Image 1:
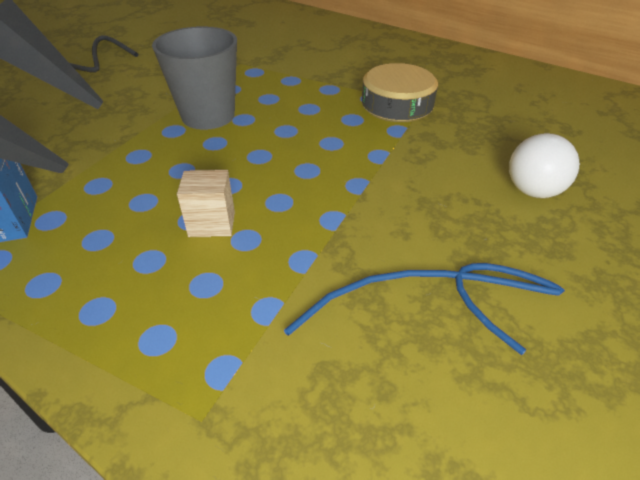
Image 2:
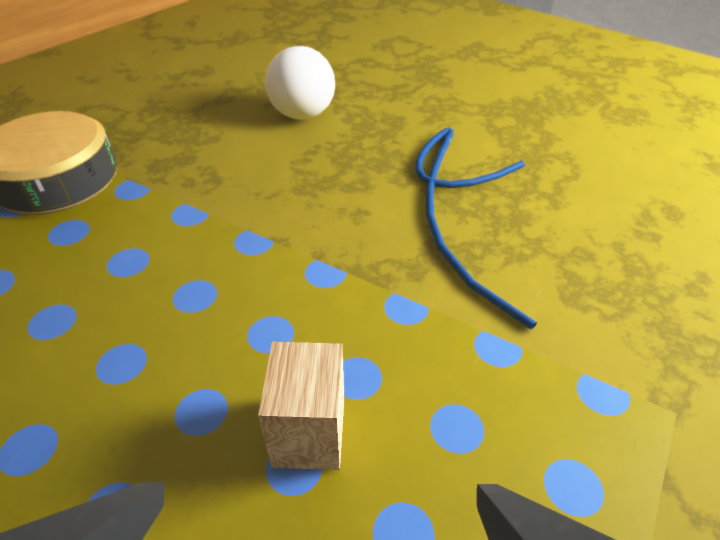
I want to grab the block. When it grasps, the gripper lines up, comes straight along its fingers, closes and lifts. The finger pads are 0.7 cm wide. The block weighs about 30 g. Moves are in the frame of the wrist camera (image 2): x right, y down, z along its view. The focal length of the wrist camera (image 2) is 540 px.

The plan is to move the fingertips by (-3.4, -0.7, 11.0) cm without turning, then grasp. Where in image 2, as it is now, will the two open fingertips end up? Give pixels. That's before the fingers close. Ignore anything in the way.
(177, 377) and (349, 378)

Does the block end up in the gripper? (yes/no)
yes

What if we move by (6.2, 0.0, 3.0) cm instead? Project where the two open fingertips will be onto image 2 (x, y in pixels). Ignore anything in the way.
(404, 453) and (660, 454)

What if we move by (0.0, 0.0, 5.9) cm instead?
(223, 425) and (441, 426)

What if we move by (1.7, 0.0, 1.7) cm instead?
(245, 467) and (522, 469)

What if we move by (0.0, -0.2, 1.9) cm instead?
(188, 460) and (462, 461)

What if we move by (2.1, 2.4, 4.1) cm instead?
(273, 515) and (513, 517)
